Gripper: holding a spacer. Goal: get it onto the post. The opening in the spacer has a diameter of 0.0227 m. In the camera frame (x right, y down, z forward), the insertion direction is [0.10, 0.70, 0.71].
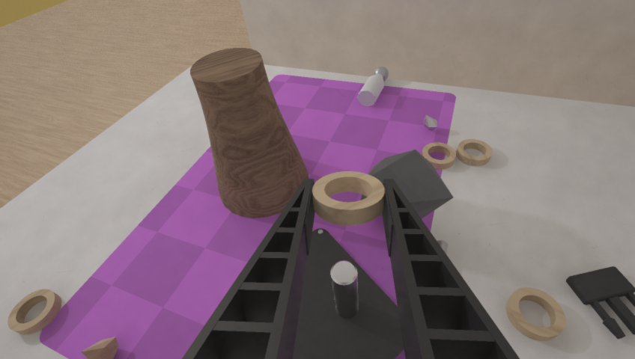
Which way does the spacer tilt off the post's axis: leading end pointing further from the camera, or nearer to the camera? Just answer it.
nearer
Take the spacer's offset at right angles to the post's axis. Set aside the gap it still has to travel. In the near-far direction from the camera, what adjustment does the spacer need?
Move it nearer the camera.
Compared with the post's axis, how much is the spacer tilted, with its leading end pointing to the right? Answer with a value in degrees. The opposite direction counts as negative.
-3
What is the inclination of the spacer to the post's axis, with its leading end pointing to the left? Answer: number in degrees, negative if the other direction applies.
3
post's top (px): [343, 271]
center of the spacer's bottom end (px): [348, 204]
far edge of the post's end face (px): [343, 261]
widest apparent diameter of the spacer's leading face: 70 px
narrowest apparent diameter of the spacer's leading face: 40 px
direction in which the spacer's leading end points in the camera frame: [0.05, 0.87, 0.50]
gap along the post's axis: 64 mm
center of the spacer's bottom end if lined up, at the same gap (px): [338, 207]
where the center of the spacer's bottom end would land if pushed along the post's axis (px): [351, 268]
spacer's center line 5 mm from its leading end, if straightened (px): [347, 197]
